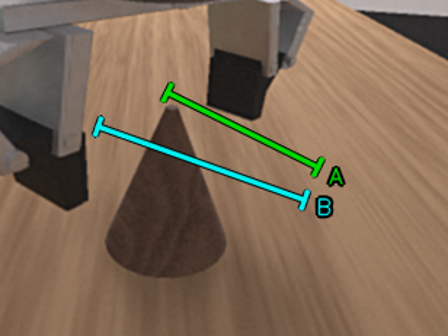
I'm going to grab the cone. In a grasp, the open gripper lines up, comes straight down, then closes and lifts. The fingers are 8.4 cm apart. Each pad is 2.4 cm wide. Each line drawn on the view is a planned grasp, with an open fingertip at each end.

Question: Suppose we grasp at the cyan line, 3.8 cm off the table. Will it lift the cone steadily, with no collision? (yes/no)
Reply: yes
